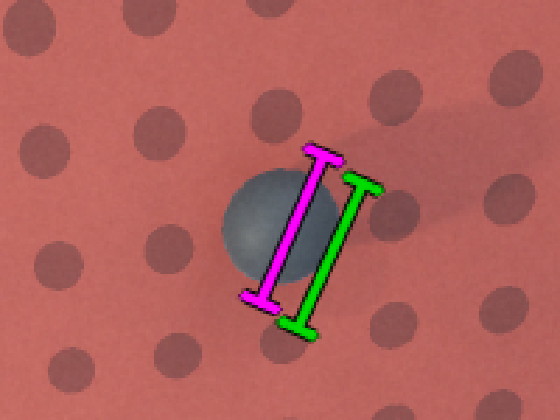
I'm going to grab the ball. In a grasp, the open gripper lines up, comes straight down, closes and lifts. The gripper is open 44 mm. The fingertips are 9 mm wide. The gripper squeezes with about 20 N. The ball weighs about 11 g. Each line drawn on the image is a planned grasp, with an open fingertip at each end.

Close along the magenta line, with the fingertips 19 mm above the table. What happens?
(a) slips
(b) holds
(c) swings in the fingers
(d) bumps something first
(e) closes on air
b
